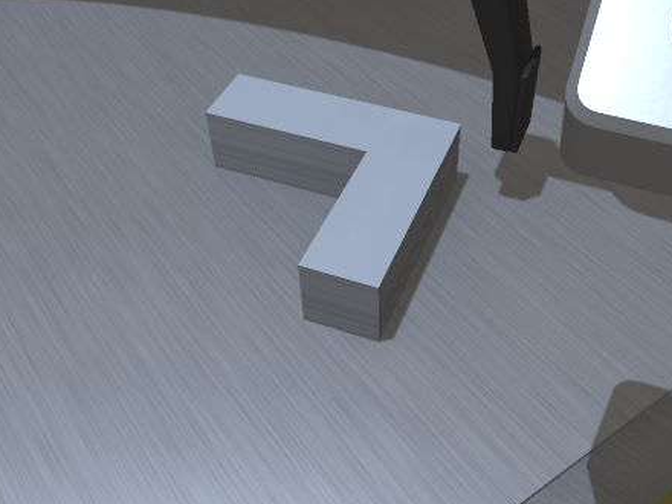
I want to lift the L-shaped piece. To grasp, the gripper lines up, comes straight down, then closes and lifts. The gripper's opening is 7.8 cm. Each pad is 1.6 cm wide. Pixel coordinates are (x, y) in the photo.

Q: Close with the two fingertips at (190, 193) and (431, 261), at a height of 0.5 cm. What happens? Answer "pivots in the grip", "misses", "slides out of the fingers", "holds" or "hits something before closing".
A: holds
